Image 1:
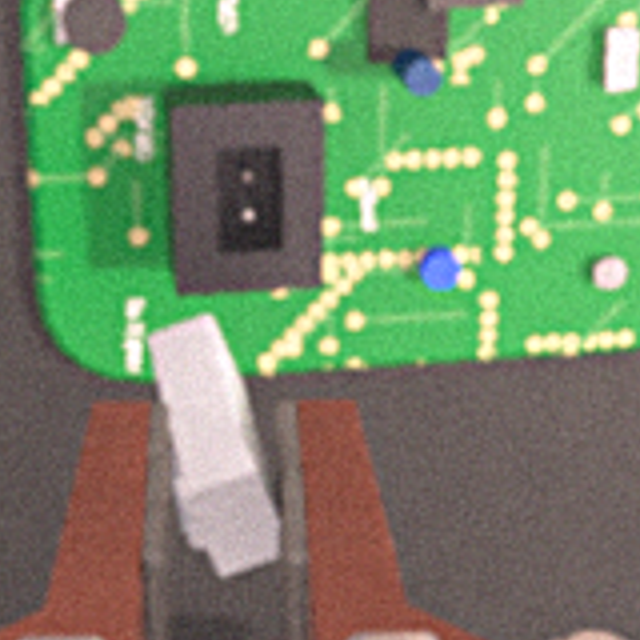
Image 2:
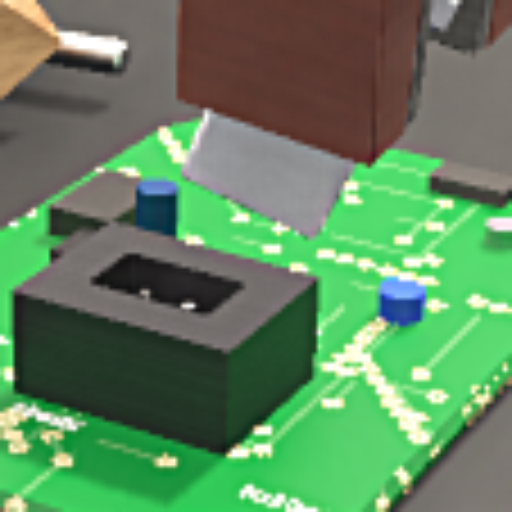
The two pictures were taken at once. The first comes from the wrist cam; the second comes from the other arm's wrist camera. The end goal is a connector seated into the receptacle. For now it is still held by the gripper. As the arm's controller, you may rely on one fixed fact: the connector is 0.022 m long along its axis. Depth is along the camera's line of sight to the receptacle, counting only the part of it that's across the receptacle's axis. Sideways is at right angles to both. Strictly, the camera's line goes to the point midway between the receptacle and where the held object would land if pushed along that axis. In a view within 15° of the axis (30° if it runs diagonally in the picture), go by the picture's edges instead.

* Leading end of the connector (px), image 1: (194, 359)
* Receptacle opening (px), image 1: (250, 200)
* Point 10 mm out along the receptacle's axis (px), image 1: (264, 228)
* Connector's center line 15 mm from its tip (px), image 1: (223, 470)
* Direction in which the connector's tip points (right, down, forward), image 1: [-0.19, -0.69, 0.69]
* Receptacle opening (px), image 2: (167, 283)
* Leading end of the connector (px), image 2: (253, 190)
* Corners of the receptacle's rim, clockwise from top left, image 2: (85, 282), (129, 251), (248, 283), (207, 316)
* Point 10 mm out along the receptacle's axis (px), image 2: (168, 173)
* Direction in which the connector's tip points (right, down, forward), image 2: [-0.40, 0.70, 0.59]
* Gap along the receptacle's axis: 14.3 mm
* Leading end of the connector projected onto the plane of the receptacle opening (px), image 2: (247, 356)
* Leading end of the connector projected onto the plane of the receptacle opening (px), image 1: (179, 311)

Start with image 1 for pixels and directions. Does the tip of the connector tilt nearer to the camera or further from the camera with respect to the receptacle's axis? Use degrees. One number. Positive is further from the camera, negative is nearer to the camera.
-23.0

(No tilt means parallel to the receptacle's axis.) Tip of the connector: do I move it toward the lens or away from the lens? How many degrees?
Away from the lens, 23.0°

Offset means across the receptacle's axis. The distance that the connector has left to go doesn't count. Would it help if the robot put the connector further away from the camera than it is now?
No

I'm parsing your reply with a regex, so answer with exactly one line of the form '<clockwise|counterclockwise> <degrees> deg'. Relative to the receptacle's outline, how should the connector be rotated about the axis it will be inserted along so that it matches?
clockwise 19.9 deg

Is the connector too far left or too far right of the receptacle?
left

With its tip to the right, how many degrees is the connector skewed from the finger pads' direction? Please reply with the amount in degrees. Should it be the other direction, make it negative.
-10.6

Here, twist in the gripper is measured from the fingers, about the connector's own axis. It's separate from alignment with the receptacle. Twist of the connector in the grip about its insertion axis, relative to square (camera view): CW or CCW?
CCW
